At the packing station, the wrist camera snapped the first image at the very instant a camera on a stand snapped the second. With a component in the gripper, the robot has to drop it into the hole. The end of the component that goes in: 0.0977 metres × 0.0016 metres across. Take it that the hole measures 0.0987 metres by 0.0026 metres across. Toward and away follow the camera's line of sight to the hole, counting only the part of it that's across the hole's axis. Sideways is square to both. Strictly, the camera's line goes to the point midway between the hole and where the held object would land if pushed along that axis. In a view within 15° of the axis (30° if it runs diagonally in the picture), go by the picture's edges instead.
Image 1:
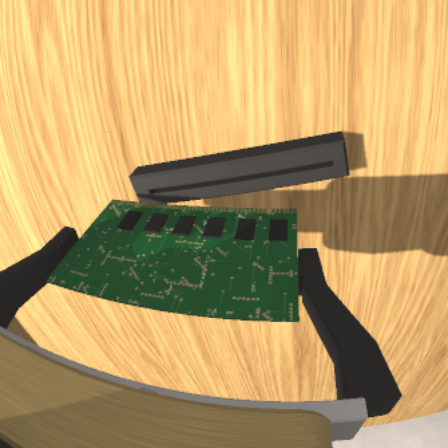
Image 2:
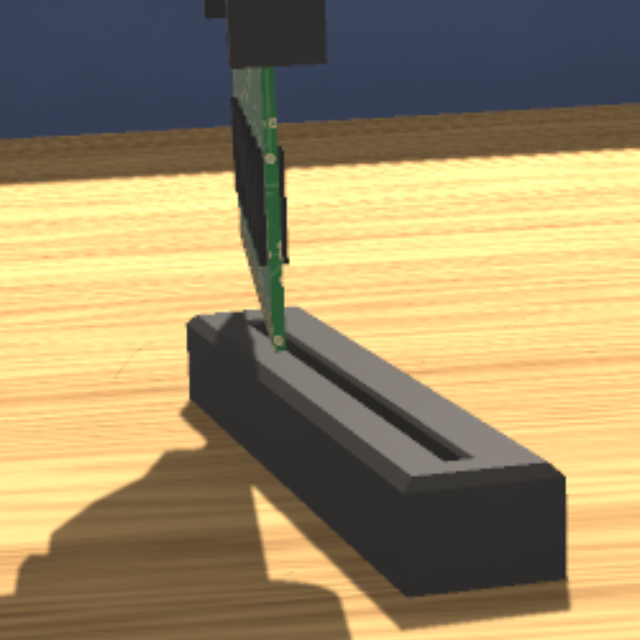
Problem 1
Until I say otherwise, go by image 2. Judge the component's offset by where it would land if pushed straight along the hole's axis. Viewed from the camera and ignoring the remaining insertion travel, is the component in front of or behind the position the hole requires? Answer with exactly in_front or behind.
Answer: behind

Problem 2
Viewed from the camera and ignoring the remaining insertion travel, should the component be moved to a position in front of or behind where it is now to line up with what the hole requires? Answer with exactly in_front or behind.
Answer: in_front

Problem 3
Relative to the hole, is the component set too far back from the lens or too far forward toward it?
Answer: Too far back from the lens, 18 mm.

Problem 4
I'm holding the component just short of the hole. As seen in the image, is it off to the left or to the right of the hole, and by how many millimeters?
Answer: To the left, 11 mm
